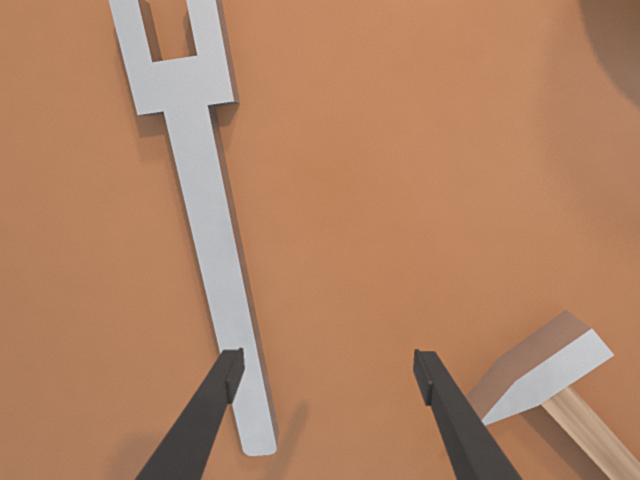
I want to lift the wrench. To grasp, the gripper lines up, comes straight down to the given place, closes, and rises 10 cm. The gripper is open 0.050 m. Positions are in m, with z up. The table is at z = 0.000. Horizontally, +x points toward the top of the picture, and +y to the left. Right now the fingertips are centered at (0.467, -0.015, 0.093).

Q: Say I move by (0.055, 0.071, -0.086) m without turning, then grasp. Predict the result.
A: It swings in the fingers, since they grip too far from its center of mass.

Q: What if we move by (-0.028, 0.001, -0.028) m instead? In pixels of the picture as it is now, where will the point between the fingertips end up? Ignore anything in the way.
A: (325, 379)

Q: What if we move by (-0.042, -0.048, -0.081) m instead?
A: (417, 340)

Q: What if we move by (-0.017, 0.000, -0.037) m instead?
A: (328, 343)

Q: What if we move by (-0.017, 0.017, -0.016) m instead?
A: (278, 373)

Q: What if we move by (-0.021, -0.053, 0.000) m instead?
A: (499, 420)

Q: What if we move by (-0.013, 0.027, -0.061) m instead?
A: (271, 306)

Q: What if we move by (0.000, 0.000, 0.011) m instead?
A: (328, 382)
